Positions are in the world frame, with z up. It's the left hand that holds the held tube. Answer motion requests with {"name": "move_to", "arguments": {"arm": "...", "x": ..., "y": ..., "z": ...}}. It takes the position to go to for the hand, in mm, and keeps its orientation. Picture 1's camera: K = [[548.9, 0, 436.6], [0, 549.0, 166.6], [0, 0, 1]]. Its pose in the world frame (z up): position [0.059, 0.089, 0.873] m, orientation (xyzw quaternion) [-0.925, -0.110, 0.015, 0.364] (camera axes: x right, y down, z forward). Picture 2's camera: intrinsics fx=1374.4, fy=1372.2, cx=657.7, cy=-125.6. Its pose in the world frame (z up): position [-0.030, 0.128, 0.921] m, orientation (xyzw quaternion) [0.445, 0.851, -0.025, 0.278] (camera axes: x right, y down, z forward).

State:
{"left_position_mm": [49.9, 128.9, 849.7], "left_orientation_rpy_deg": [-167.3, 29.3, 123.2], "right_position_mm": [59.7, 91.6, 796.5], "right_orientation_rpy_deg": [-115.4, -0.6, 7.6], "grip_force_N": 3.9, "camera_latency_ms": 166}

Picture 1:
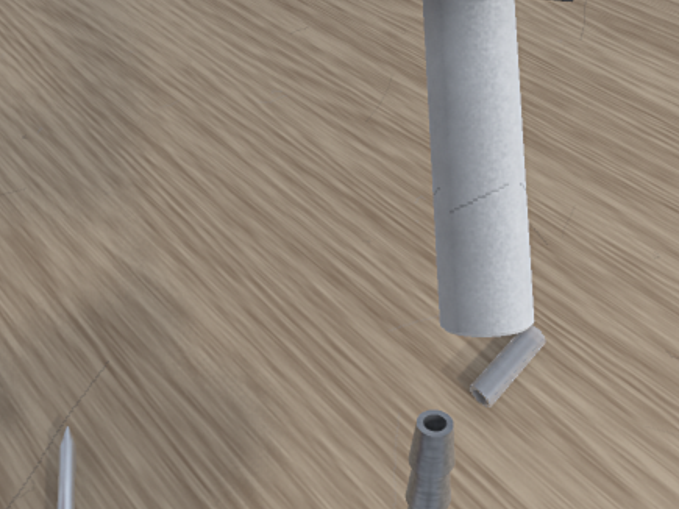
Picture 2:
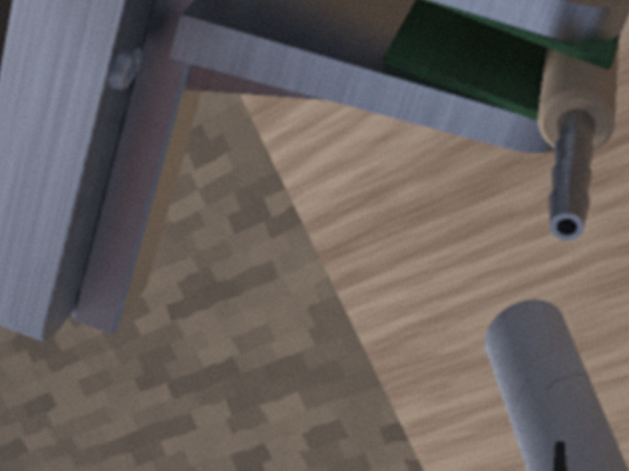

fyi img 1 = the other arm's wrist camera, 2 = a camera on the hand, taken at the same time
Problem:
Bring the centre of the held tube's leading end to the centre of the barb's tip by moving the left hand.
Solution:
{"name": "move_to", "arguments": {"arm": "left", "x": 47.4, "y": 124.5, "z": 839.1}}

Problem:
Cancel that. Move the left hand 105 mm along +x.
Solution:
{"name": "move_to", "arguments": {"arm": "left", "x": 154.9, "y": 128.9, "z": 849.7}}
